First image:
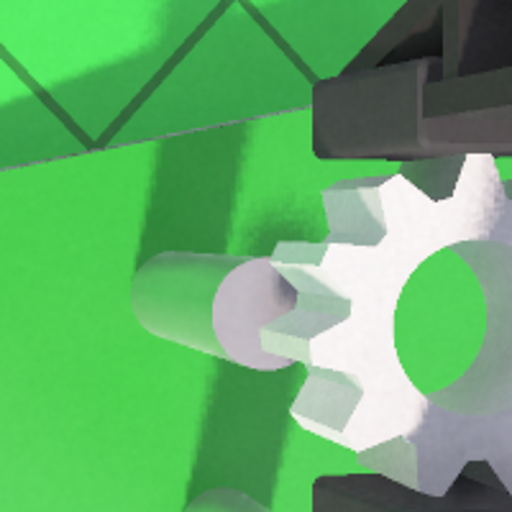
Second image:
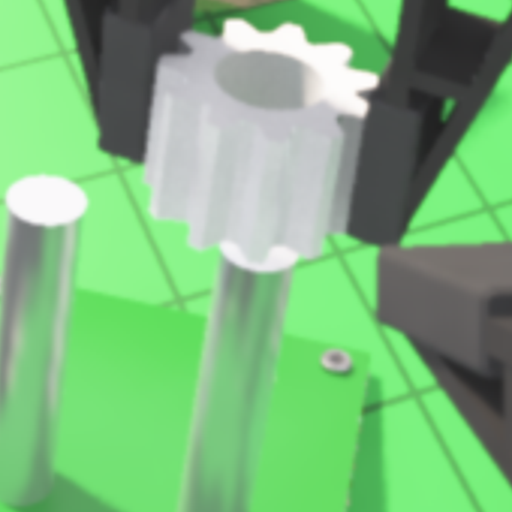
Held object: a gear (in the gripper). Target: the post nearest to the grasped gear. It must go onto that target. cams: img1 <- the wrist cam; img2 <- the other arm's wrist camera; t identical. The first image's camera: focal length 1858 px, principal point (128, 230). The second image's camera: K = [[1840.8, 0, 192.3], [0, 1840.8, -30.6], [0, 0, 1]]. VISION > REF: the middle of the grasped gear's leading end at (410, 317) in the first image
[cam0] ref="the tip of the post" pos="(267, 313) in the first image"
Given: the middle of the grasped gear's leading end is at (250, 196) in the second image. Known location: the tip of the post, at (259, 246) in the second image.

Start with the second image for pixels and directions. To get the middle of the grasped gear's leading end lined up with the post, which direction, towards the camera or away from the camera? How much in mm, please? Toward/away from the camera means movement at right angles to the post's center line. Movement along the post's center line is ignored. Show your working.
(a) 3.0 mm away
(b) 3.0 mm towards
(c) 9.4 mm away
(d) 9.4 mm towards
The second image: leading end at (250, 196), post at (259, 246)
The first image: leading end at (410, 317), post at (267, 313)
Let g be the gap along the axis, d the offset away from the second image's camera, and s the offset to the right in the second image
s ≈ -2.3 mm
In the second image it looks 5.9 mm out along the axis: 0.8 g + 0.6 d = 5.9
In the first image it looks 12.5 mm out along the axis: 0.23 g - 0.87 d - 0.44 s = 12.5
Solving: g = 14.4 mm, d = -9.4 mm
Final answer: c

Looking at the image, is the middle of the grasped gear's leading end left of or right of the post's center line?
left

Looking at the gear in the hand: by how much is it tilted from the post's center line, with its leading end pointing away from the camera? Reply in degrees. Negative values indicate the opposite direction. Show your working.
Leading end at (250, 196)
10 mm back along its center line: (260, 131)
If it were straight, that would be at (260, 131)
The difference has a component of 0.0 px towards the camera
At about 4.42 px/mm, that's 0.0 / 4.42 = 0.0 mm
Its rear end leans asin(0.0 / 10) = 0° that way
Final answer: 0
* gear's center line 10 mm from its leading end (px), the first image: (446, 322)
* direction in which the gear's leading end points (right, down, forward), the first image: [-0.15, 0.00, 0.99]
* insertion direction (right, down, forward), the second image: [-0.12, 0.87, 0.48]
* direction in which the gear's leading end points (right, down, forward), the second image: [-0.12, 0.87, 0.48]
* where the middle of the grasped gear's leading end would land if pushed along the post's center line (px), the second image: (235, 285)
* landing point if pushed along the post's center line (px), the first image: (366, 310)
